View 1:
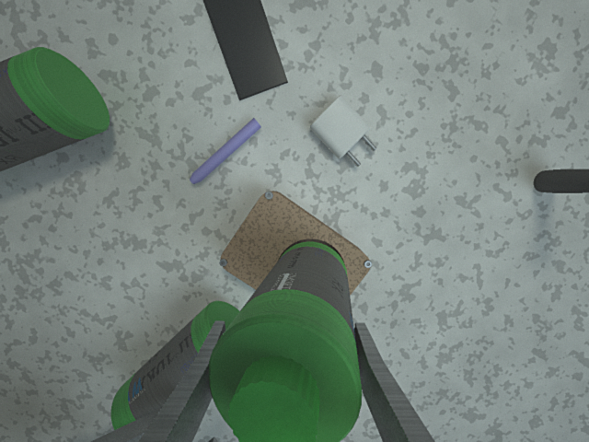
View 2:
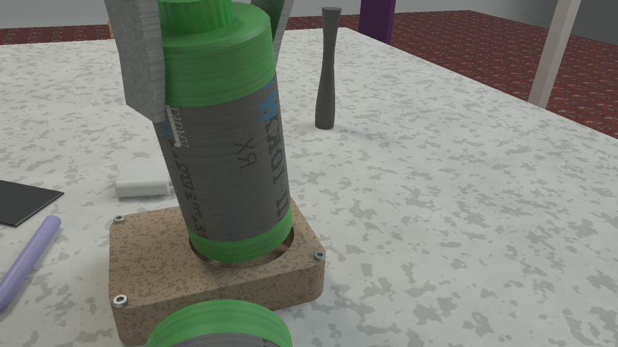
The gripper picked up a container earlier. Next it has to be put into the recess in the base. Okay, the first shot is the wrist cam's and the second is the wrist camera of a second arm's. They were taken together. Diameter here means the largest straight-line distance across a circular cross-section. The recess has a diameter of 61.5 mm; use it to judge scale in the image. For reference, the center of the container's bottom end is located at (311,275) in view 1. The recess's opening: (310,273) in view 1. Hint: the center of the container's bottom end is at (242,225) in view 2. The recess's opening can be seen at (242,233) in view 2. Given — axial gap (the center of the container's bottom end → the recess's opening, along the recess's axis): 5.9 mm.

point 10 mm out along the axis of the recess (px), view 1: (311,277)
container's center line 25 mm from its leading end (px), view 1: (307,287)
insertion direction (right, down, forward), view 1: [-0.01, -0.15, 0.99]
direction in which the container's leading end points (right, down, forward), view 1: [0.16, -0.15, 0.98]
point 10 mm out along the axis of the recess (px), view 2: (241,219)
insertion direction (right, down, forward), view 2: [-0.04, 0.87, 0.49]
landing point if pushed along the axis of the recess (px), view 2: (242,233)
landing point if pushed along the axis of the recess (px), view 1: (310,273)

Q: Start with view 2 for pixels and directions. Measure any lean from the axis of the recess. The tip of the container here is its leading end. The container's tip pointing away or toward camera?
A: away

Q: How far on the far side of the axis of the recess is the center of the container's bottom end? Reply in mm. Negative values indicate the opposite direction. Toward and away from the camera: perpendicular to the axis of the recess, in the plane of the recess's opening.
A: 0

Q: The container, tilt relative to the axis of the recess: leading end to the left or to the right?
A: right

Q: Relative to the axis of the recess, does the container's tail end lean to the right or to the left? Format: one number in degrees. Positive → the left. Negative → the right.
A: +7

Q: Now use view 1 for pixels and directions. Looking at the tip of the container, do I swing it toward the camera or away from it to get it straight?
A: Toward
